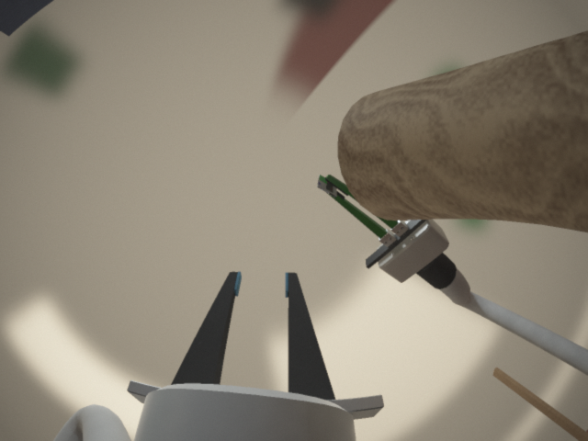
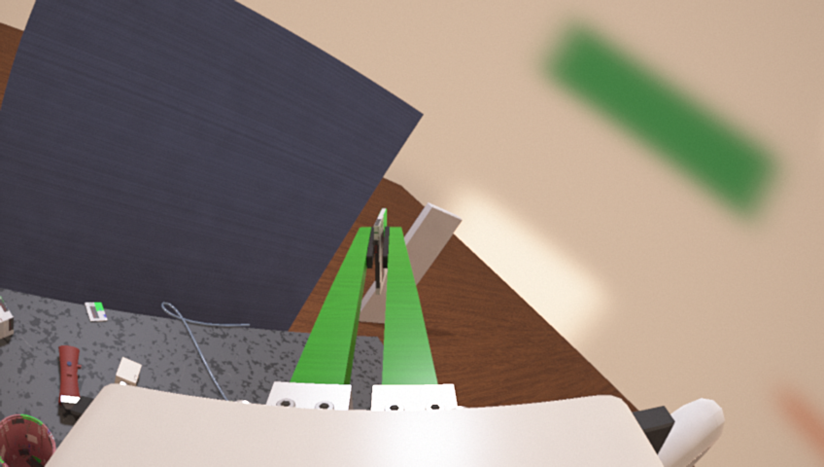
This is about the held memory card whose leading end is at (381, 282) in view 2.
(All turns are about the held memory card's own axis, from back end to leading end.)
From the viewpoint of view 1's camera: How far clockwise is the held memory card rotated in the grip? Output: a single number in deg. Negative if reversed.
-5.8
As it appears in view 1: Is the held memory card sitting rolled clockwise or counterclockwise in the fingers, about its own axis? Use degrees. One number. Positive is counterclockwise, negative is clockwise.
+5.8
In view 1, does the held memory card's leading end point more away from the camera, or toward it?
toward
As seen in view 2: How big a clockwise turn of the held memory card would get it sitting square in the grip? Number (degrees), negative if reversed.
-5.8
